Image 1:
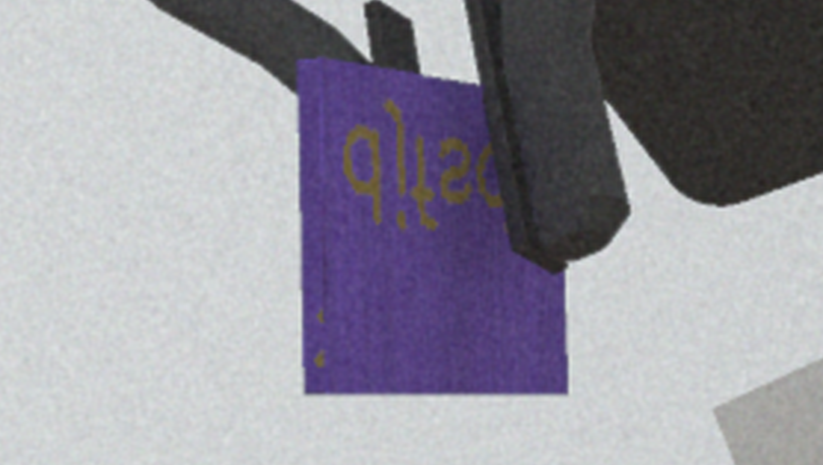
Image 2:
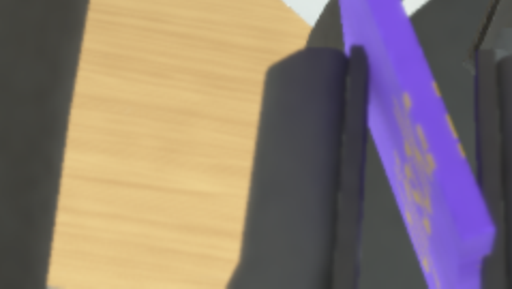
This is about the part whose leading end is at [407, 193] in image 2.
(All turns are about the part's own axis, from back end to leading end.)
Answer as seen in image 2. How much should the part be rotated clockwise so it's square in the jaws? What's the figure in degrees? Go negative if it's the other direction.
+22
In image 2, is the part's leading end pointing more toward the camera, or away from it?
away
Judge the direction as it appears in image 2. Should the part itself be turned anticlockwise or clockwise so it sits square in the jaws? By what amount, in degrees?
22 degrees clockwise
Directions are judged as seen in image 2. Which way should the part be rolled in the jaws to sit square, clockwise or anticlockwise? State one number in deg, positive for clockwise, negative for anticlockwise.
+22
